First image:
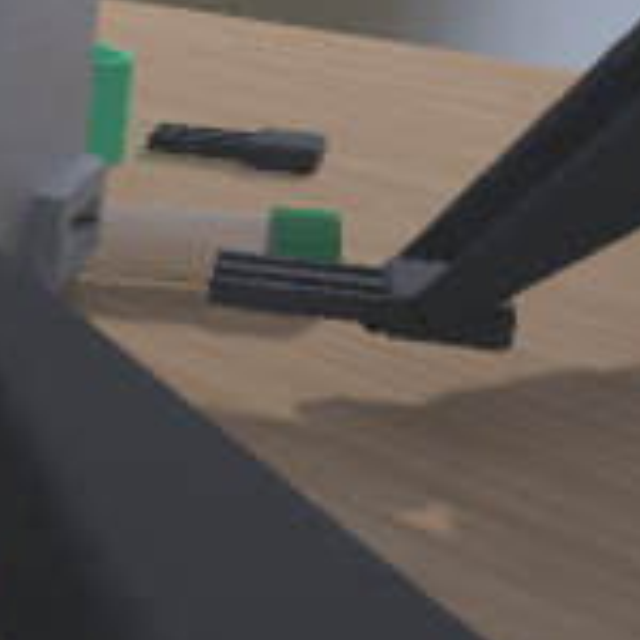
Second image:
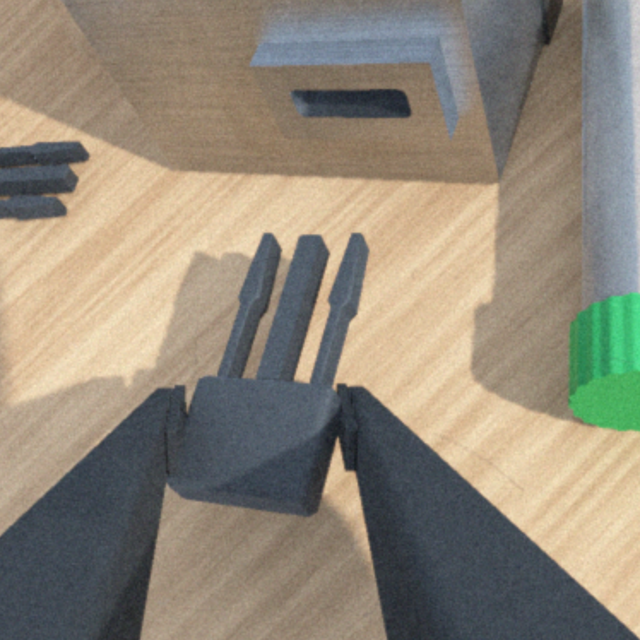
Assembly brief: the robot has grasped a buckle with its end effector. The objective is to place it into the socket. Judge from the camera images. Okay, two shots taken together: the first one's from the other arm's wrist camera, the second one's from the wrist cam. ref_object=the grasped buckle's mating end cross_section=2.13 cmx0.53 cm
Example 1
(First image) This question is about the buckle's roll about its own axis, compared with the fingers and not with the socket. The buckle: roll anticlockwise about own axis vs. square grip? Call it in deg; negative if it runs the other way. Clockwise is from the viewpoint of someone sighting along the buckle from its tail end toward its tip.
22
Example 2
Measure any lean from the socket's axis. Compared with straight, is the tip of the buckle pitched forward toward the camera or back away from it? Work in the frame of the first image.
The tip is pitched forward toward the camera.
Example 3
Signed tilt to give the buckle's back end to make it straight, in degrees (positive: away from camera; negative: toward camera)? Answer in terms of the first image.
-5°
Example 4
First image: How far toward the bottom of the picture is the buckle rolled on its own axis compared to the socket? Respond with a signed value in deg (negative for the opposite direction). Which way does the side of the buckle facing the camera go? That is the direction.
0
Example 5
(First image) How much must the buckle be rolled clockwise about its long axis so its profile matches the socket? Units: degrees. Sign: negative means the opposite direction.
0
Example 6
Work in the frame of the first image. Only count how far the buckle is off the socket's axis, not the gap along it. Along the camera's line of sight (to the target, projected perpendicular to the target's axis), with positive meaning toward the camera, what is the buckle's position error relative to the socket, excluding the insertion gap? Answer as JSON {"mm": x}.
{"mm": -1.8}
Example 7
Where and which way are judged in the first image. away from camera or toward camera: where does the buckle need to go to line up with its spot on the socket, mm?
toward camera, 1.8 mm
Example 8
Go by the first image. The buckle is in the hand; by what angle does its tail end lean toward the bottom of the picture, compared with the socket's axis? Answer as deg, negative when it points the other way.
-2
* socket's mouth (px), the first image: [83, 222]
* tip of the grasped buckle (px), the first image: [213, 276]
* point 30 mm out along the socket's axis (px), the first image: [242, 244]
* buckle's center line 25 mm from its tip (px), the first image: [355, 292]
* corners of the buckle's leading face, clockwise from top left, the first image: [218, 248], [215, 274], [207, 305], [210, 278]
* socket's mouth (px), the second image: [349, 103]
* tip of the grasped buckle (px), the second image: [315, 242]
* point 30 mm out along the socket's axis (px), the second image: [295, 239]
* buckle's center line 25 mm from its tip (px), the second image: [279, 363]
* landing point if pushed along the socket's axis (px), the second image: [358, 131]
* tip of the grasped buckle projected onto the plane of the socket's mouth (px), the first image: [80, 256]
